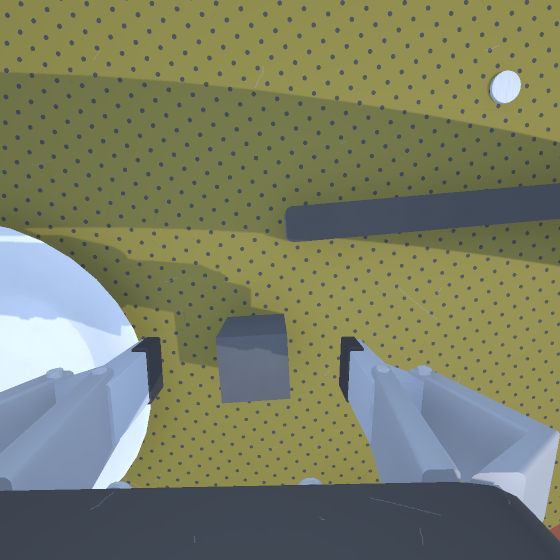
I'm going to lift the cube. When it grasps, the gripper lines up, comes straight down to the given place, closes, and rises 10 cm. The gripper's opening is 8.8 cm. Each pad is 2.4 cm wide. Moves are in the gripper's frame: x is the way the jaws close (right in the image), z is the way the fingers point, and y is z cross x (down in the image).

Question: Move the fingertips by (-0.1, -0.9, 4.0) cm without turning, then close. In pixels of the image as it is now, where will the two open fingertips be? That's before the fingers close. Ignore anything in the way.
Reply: (184, 320) and (322, 320)

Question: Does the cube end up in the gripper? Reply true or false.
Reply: true
